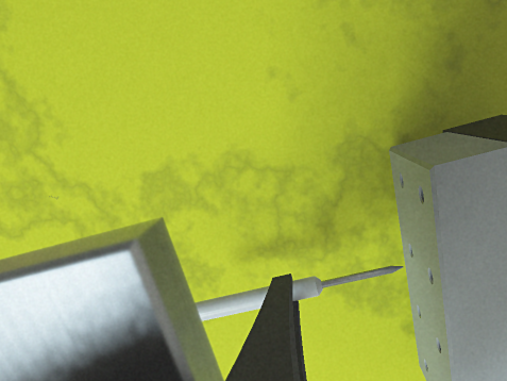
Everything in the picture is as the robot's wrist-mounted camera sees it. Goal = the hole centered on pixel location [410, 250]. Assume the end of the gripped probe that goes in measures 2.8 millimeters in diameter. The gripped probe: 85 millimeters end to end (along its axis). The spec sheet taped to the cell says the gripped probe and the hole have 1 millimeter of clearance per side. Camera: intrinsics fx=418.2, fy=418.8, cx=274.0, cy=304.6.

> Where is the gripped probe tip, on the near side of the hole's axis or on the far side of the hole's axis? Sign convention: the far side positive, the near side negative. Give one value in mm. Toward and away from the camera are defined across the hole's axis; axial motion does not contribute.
-11.7
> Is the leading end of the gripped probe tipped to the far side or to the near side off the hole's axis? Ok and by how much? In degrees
0 degrees
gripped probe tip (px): [403, 266]
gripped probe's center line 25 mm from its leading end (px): [335, 281]
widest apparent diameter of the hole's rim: 12 px
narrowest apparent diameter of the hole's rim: 2 px
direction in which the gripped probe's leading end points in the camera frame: [0.97, -0.21, -0.16]
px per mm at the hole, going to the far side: 0.5
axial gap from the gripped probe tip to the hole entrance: 5.8 mm
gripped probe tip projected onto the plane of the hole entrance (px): [419, 263]
